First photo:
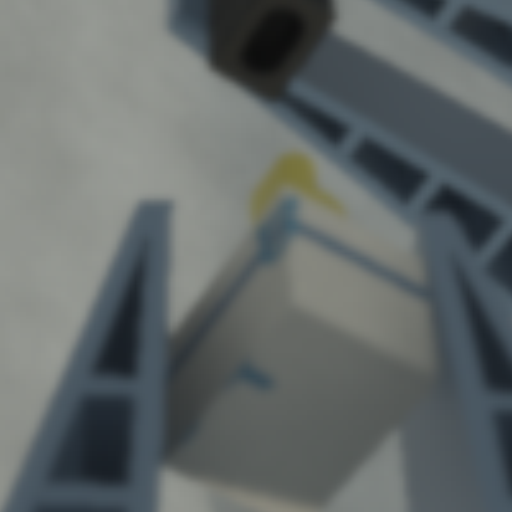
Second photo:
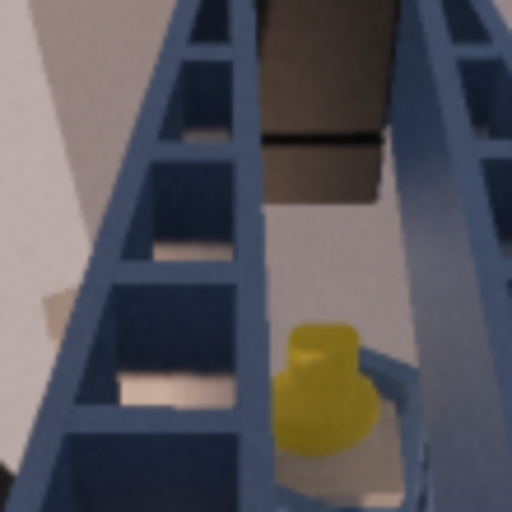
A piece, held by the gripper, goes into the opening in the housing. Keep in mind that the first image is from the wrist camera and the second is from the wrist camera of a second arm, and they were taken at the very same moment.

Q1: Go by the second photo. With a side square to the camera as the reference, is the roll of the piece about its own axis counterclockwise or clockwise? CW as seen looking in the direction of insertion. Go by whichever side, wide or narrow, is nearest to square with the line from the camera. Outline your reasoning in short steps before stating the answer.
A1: Across its tip, its midline runs from [288, 337] to [360, 336]
Square to the camera, that would run from [288, 333] to [360, 340]
So it's rolled about 8° clockwise
Answer: Clockwise
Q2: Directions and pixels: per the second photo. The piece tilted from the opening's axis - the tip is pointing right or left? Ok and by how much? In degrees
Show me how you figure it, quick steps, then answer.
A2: Tip at [324, 337]
30 mm back along its center line: [309, 487]
If it were straight, that would be at [309, 487]
The difference has a component of 0.0 px right
At about 8.24 px/mm, that's 0.0 / 8.24 = 0.0 mm
Its tail end leans asin(0.0 / 30) = 0° that way
Answer: 0°
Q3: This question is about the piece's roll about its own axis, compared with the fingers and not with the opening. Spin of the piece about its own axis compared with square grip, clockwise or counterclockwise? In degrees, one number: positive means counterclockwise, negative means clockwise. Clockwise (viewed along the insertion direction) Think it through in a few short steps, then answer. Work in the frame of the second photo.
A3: Across its tip, its midline runs from [288, 337] to [360, 336]
Square in the fingers, that would run from [291, 323] to [357, 350]
So it's rolled about 29° clockwise
Answer: -29
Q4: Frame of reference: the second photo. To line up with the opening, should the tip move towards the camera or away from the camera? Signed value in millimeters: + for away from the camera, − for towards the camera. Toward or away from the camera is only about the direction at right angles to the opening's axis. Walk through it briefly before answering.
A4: The second photo: tip at [324, 337], opening at [310, 174]
The first photo: tip at [282, 184], opening at [272, 43]
Let g be the gap along the axis, d the offset away from the second photo's camera, and s the offset to the right in the second photo
s ≈ 2.7 mm
In the second photo it looks 17.0 mm out along the axis: 0.71 g - 0.71 d + 0.01 s = 17.0
In the first photo it looks 0.0 mm across the axis (right is positive): -0.87 d - 0.49 s = 0.0
Solving: g = 22.4 mm, d = -1.5 mm
Answer: 1.5
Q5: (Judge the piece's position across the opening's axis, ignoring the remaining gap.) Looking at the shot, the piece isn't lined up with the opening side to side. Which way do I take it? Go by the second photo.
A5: Left
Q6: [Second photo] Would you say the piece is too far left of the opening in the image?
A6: No
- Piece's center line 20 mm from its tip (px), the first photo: [291, 317]
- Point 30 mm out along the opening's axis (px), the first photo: [283, 200]
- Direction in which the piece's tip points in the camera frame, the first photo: [0.05, -0.59, 0.80]
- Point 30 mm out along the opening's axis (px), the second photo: [296, 366]
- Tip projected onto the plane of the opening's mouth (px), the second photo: [338, 188]
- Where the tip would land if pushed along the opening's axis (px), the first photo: [274, 70]
